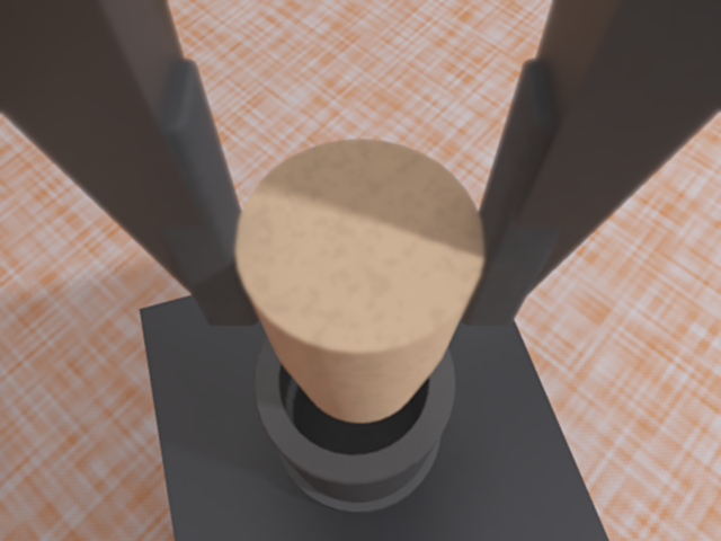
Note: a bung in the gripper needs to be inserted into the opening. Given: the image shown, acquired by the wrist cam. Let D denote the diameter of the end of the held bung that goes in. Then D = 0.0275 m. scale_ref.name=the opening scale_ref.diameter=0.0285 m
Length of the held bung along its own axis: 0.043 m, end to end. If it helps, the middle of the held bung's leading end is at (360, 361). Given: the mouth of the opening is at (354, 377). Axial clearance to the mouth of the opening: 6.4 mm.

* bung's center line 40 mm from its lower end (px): (360, 249)
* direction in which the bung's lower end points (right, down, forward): [0.00, 0.47, 0.88]
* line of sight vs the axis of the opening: 15°
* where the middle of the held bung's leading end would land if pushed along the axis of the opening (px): (360, 371)
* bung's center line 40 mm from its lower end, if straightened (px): (355, 267)
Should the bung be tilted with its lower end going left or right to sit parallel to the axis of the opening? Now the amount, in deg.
right, 1°
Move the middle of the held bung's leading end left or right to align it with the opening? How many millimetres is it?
left, 1 mm
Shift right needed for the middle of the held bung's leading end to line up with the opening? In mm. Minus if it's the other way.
-1
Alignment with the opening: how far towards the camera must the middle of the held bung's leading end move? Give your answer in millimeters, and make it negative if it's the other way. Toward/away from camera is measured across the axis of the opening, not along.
1
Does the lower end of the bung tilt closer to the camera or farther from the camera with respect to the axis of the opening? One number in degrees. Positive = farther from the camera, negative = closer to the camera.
-3
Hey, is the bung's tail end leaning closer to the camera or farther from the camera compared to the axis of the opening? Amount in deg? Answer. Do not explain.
farther, 3°
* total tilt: 4°
